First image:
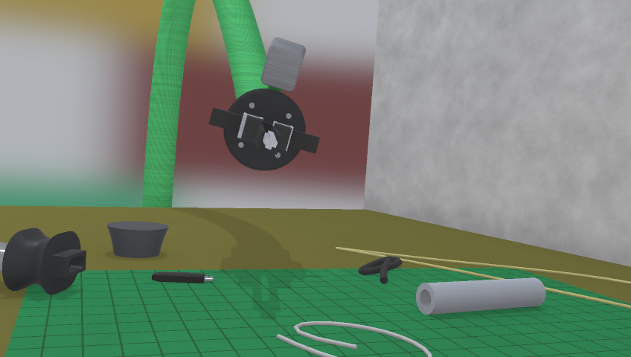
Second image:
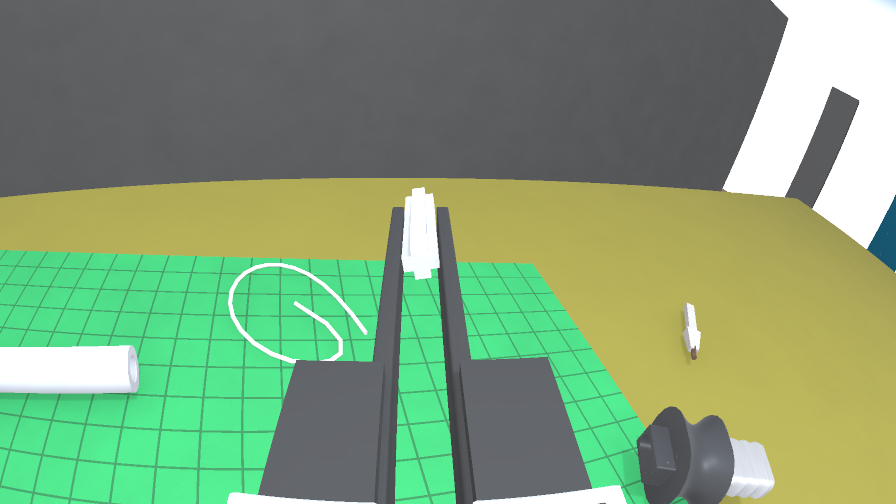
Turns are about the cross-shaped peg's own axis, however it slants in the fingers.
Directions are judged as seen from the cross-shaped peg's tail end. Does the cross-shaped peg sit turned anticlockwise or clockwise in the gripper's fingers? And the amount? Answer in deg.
anticlockwise, 8°
